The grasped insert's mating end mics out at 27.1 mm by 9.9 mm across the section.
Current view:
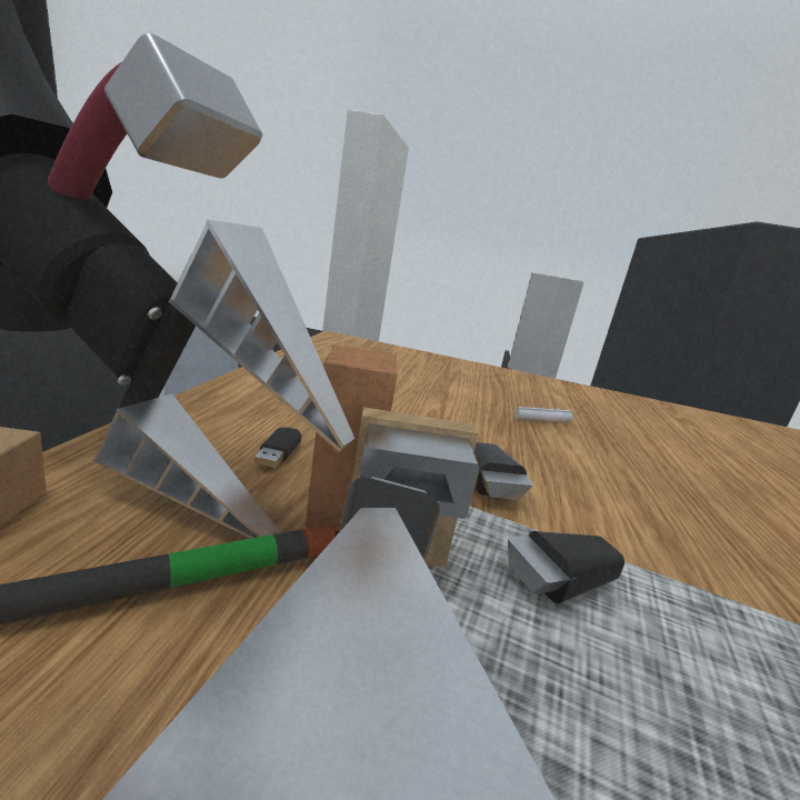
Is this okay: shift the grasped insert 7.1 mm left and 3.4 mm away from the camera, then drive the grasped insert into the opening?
No. That move goes the wrong way. Swing the grasped insert's rear end 8.4 degrees right and 2.3 degrees away from the camera, pivoting on its tip. Turn it 2.6 degrees counterclockwise, as seen from its rear end. Shift the grasped insert 7.1 mm right and 3.4 mm away from the camera. Then slide it straight in.
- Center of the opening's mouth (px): x=416, y=484
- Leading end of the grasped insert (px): x=395, y=496
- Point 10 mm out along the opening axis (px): x=418, y=500
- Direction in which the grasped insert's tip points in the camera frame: [0.15, -0.30, 0.94]
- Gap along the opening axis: 12.7 mm
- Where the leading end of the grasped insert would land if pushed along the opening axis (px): x=395, y=476
